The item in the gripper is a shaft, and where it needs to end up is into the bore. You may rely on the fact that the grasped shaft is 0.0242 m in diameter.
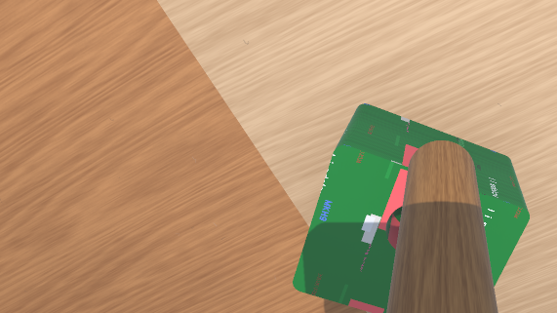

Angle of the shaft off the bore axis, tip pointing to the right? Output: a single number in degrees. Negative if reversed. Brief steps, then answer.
Tip at (441, 172)
50 mm back along its center line: (441, 243)
If it were straight, that would be at (441, 243)
The difference has a component of 0.0 px to the right
At about 3.68 px/mm, that's 0.0 / 3.68 = 0.0 mm
Its tail end leans asin(0.0 / 50) = 0° that way
Answer: 0

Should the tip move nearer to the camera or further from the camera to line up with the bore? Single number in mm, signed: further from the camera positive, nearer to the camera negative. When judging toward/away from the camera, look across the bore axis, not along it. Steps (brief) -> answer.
Tip at (441, 172), bore at (416, 230)
Gap along the axis ≈ 11.6 mm
Pushed straight in, it lands at (441, 160)
Its miss has a component of 71.5 px nearer to the camera
Scale that way ≈ 2.28 px/mm
Offset = 71.5 / 2.28 = 31.4 mm
Answer: 31.4

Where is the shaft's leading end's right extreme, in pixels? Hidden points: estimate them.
(474, 173)

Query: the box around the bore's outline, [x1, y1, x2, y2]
[385, 203, 447, 257]

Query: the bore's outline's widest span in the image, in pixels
62

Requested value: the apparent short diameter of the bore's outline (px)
54

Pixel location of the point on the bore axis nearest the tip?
(415, 245)
